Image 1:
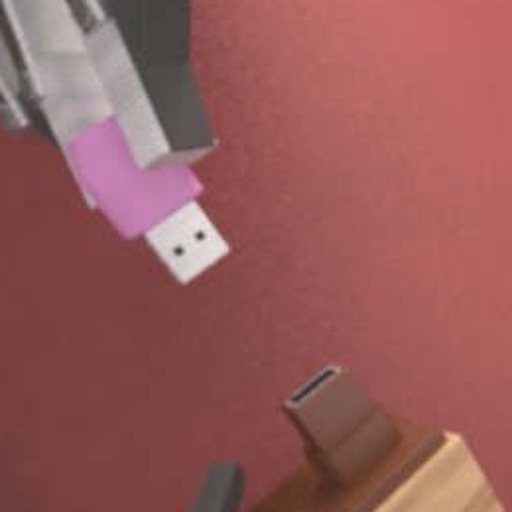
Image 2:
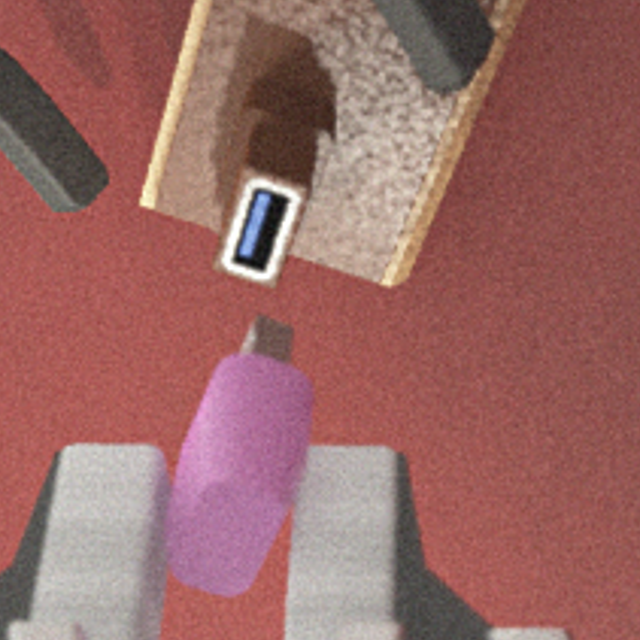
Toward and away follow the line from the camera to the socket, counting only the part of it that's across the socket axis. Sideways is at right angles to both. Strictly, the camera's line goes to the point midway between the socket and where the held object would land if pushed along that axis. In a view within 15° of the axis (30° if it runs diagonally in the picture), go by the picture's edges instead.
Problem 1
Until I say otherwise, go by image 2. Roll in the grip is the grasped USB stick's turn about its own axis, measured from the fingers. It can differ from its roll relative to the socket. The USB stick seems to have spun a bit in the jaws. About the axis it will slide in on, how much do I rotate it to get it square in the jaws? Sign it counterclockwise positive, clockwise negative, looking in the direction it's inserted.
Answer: 23.5°
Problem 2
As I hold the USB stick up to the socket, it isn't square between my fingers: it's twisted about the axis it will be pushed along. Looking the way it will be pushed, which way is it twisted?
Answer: Clockwise
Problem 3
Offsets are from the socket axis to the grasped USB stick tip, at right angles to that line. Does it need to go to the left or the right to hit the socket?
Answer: left
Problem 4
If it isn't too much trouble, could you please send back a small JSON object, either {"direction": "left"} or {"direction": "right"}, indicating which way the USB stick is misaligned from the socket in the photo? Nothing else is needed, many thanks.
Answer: {"direction": "right"}
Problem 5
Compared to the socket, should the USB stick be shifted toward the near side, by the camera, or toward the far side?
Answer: Toward the far side, 3.6 mm.
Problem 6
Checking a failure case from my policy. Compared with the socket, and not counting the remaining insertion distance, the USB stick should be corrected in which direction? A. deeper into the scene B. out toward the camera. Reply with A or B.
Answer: A
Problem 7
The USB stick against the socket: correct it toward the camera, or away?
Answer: away
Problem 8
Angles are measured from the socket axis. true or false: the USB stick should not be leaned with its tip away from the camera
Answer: true
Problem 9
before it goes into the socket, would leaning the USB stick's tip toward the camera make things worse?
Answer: no
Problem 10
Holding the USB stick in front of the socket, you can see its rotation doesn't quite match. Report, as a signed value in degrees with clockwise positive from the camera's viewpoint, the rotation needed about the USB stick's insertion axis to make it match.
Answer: -3.6 degrees
